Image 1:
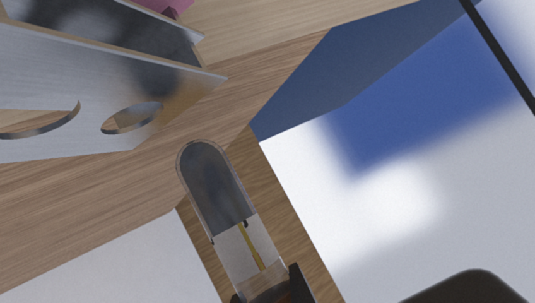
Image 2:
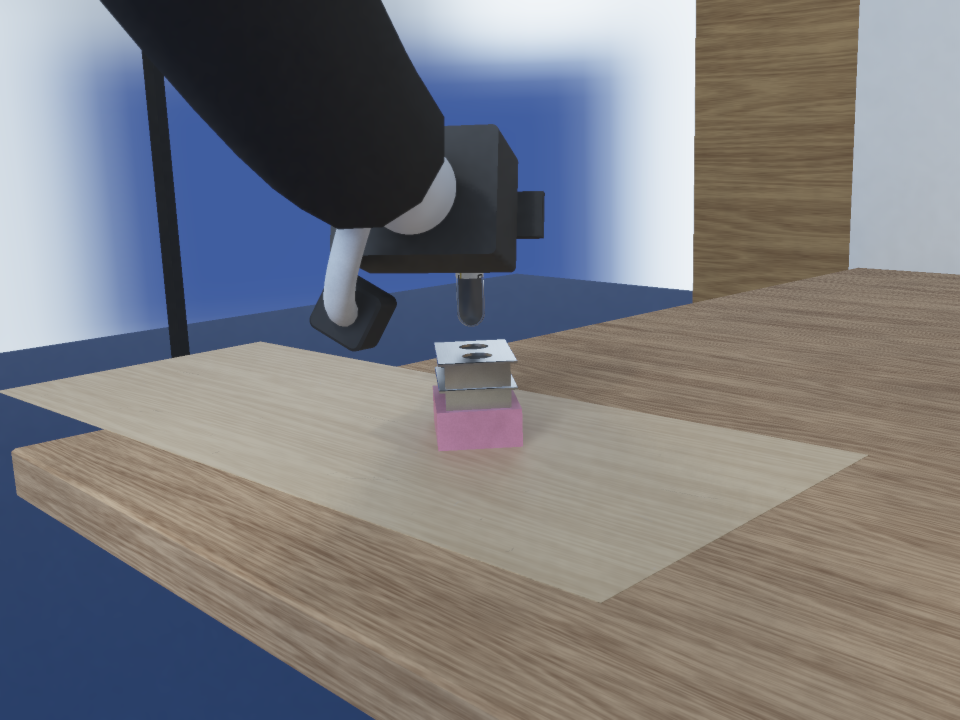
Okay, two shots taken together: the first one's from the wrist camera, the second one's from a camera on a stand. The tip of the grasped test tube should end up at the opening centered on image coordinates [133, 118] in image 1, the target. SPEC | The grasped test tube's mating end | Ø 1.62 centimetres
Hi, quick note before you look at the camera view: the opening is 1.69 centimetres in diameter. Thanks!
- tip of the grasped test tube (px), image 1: (190, 142)
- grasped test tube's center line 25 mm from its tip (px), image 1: (227, 213)
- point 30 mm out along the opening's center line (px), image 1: (184, 221)
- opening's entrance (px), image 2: (473, 346)
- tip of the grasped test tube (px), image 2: (471, 326)
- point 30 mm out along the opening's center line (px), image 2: (471, 294)
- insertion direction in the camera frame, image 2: [0.03, 0.98, 0.21]
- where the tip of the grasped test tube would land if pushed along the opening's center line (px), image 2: (471, 339)
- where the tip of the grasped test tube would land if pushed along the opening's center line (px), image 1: (178, 119)
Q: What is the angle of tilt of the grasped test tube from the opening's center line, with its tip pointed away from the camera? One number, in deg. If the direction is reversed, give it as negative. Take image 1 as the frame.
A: 0
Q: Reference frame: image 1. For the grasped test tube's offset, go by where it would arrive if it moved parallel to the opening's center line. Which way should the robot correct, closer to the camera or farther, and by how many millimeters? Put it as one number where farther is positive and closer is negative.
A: -17 mm
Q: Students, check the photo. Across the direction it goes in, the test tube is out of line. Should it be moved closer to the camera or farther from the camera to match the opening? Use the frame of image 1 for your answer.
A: Closer
